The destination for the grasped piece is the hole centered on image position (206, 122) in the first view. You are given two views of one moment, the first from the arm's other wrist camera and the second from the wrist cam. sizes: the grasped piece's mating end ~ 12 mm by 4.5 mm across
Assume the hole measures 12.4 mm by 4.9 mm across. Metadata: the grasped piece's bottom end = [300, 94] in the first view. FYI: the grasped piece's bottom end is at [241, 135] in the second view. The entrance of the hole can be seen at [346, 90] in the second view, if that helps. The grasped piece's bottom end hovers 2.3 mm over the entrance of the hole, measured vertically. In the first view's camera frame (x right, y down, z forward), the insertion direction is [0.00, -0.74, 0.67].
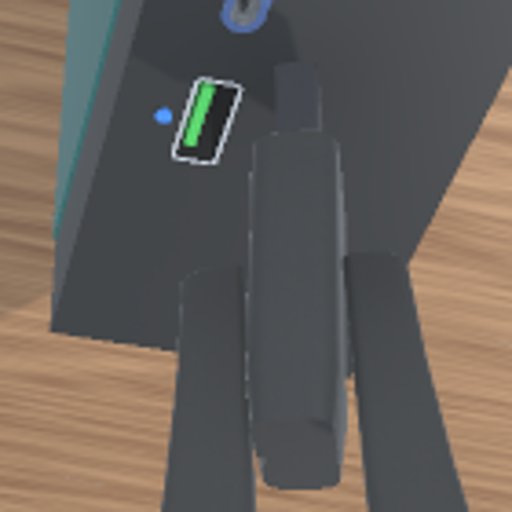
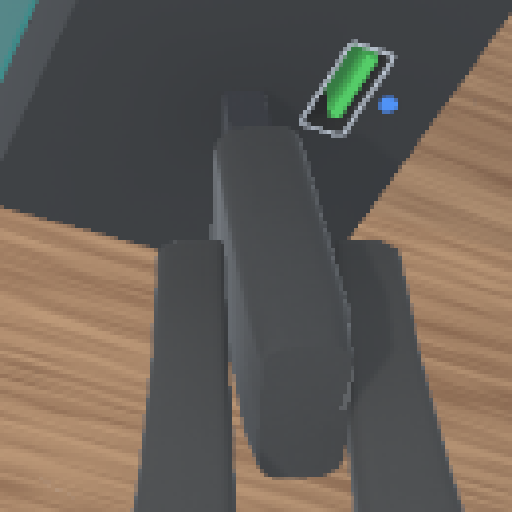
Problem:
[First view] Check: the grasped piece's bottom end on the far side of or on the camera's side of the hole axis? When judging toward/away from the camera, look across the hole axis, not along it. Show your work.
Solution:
The first view: leading end at [300, 94], hole at [206, 122]
The second view: leading end at [241, 135], hole at [346, 90]
Let g be the gap along the axis, d the offset away from the first view's camera, and s the offset to the right in the first view
s ≈ 11.3 mm
In the first view it looks -2.9 mm out along the axis: 0.66 g + 0.75 d - 0.03 s = -2.9
In the second view it looks 3.4 mm out along the axis: 0.67 g - 0.72 d - 0.18 s = 3.4
Solving: g = 2.3 mm, d = -5.4 mm
=> Camera's side
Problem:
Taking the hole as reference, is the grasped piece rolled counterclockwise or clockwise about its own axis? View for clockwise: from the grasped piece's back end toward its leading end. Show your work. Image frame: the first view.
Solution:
Across its leading end, its midline runs from [281, 95] to [320, 93]
Matched to the hole, that would run from [282, 91] to [319, 98]
So it's rolled about 22° counterclockwise
=> Counterclockwise
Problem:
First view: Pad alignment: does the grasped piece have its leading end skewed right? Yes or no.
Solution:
Yes
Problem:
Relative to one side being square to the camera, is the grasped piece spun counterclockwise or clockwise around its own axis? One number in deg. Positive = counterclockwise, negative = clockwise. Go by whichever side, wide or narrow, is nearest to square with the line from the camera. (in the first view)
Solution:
5
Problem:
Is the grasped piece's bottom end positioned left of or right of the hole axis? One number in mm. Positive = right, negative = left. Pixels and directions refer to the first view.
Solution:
11.3
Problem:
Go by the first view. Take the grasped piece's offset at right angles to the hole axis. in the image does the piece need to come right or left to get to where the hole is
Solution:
left
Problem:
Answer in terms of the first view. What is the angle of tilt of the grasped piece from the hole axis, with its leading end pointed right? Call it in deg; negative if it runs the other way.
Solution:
4
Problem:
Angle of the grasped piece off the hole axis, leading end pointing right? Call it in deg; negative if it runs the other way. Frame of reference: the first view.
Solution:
4
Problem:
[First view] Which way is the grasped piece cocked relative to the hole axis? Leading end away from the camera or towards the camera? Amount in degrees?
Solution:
Towards, 10°
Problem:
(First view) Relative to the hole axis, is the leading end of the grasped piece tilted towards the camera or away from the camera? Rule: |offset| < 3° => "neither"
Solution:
Towards
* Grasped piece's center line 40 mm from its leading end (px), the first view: [297, 399]
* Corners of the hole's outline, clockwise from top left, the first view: [199, 79], [239, 87], [212, 162], [174, 155]
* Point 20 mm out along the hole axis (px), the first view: [209, 241]
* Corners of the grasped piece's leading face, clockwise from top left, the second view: [222, 90], [263, 88], [259, 178], [220, 180]
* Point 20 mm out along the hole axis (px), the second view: [362, 219]
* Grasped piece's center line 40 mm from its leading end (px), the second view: [293, 368]
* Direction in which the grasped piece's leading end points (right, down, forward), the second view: [-0.08, -0.61, 0.79]
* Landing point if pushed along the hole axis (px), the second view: [240, 121]
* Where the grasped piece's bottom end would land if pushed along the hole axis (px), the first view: [299, 82]
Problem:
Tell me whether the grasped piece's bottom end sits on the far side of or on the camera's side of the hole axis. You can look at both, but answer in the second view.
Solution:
Far side
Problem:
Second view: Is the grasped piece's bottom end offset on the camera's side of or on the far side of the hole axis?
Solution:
Far side
